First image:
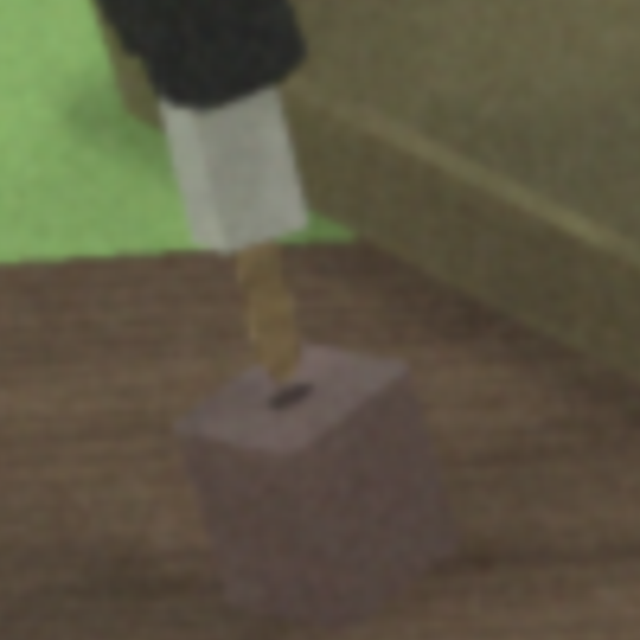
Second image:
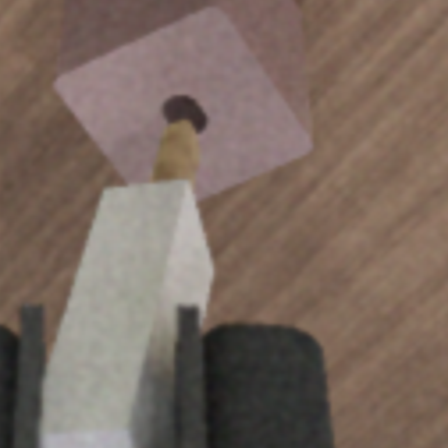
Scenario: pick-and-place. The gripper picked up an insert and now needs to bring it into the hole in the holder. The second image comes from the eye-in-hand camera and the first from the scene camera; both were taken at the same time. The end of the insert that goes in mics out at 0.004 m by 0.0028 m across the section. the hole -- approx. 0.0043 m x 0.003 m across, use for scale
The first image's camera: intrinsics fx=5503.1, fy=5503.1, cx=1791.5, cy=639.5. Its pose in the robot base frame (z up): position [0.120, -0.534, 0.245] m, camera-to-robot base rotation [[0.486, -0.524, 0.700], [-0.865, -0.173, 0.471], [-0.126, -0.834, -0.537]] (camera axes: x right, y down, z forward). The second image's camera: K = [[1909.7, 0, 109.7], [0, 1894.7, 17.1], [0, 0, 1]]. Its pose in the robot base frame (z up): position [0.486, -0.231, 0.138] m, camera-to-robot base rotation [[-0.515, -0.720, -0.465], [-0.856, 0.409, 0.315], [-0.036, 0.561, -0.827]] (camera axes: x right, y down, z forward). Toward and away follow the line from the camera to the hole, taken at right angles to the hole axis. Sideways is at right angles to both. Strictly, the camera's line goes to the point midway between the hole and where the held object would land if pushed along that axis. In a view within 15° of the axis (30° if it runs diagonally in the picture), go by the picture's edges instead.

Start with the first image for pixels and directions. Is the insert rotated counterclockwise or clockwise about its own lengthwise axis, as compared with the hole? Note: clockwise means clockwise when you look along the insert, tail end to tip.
clockwise

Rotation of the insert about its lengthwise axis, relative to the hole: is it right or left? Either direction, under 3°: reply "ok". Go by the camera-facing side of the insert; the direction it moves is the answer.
left

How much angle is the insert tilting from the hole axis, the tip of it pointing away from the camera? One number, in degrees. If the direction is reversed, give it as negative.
-9

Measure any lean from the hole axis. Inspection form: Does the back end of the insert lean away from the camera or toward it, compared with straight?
The back end leans 9° away from the camera.

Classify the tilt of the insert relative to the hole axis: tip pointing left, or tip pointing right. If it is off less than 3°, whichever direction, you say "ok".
left

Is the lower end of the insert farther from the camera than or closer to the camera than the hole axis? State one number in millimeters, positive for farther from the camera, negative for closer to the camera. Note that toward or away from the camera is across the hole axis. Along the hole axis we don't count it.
-0.1

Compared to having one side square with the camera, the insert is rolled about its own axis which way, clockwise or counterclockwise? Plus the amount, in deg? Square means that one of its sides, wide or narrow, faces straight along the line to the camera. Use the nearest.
Unclear from this view: probably between 23° clockwise and 41° counterclockwise. A closer look or another angle would help.

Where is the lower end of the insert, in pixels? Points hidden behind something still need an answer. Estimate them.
[284, 378]

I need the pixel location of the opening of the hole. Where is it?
[290, 396]

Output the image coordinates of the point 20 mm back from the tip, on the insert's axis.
[234, 164]

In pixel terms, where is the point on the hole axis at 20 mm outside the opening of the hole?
[227, 198]

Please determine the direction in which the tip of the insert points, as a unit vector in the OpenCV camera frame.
[0.11, 0.91, 0.39]

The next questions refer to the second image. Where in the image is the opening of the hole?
[184, 115]

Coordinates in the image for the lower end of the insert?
[185, 130]

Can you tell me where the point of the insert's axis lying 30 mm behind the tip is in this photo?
[121, 375]

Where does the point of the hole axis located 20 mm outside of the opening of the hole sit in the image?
[183, 287]

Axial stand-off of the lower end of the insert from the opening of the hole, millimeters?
1.9 mm

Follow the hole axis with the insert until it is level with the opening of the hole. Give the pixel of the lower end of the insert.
[185, 115]

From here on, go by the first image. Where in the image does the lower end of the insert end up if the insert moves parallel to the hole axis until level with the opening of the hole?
[290, 397]
